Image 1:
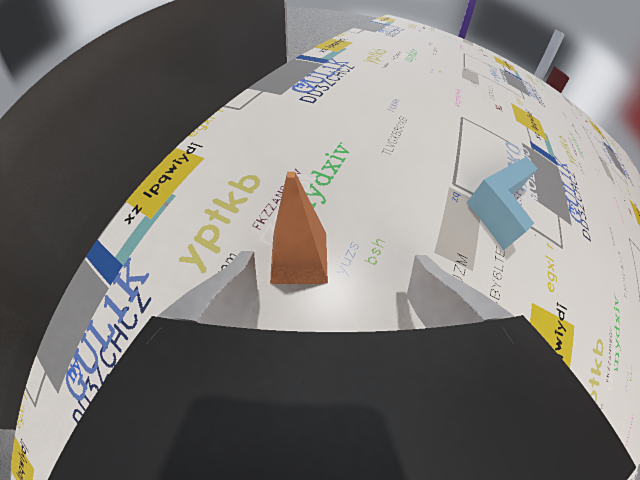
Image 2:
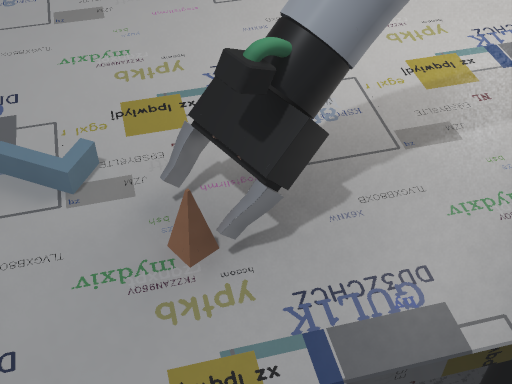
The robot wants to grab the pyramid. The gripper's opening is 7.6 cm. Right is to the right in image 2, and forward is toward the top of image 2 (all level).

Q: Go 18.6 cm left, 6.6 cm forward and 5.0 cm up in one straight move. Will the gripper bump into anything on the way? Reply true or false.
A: true
